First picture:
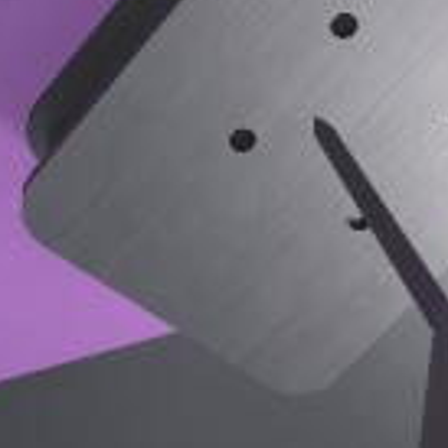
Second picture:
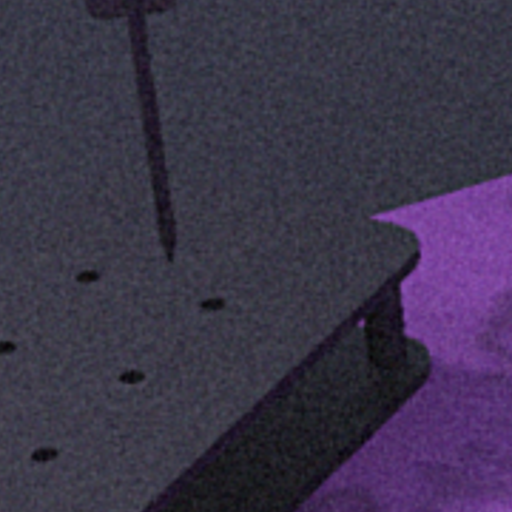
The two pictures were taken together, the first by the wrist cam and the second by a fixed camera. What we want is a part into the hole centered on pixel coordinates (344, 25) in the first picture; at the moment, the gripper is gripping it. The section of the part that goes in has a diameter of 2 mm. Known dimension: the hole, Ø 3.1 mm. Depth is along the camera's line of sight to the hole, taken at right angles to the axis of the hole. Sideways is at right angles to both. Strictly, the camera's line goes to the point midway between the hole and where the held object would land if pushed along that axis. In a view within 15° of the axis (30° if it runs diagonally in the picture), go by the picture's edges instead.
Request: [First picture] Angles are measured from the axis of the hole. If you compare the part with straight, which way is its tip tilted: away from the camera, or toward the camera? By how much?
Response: Away from the camera, 3.8 degrees

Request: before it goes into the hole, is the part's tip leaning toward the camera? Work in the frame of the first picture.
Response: no

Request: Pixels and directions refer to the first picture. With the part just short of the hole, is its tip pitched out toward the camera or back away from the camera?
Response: Back away from the camera

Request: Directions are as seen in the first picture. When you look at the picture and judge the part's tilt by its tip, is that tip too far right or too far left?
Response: The tip is too far left.

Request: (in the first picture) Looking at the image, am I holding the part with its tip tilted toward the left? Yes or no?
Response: Yes

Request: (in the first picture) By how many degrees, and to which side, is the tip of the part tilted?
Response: 2.5° to the left

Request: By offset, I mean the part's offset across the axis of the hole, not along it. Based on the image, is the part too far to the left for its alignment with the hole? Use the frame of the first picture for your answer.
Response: Yes

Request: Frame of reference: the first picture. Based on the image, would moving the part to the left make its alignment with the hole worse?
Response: Yes
